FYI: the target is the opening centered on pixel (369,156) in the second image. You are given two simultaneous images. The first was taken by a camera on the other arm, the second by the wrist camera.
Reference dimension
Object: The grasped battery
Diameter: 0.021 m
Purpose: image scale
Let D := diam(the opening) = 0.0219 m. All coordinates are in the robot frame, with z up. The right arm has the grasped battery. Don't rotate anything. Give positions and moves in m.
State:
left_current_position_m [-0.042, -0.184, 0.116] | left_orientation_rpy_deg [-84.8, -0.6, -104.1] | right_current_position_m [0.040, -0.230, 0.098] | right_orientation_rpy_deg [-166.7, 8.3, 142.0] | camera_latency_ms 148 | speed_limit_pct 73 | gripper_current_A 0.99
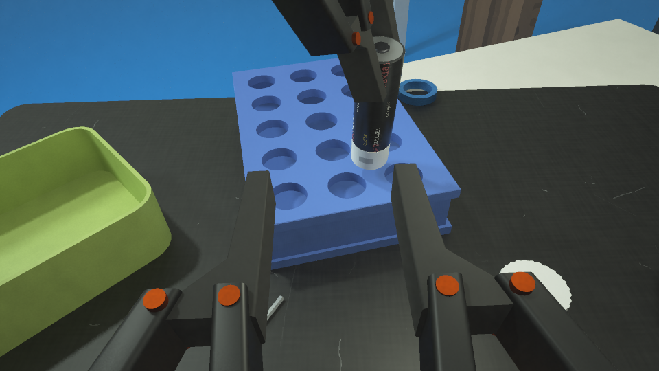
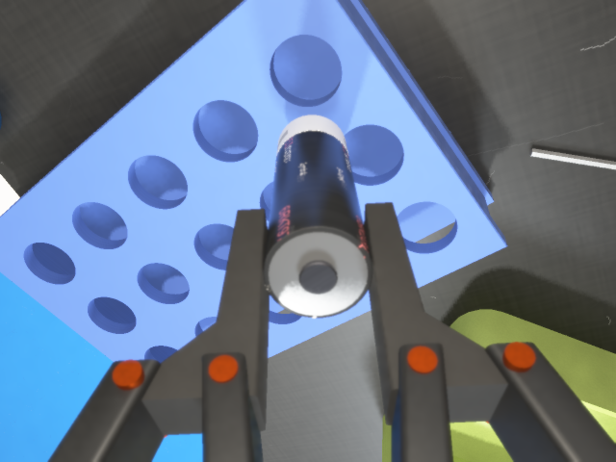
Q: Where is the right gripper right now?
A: [0.040, -0.230, 0.098]

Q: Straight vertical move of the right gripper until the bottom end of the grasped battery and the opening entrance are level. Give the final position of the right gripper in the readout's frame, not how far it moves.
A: [0.040, -0.230, 0.088]

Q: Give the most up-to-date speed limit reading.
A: 73%

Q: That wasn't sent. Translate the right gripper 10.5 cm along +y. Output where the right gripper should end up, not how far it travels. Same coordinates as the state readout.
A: [0.040, -0.125, 0.098]
